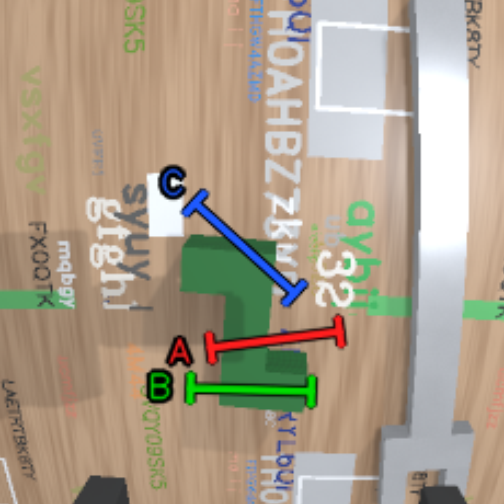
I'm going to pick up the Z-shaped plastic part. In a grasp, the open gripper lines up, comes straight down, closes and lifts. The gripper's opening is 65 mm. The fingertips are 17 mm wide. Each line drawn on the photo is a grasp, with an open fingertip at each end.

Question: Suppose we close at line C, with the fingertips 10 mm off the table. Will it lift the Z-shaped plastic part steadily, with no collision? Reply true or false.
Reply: false
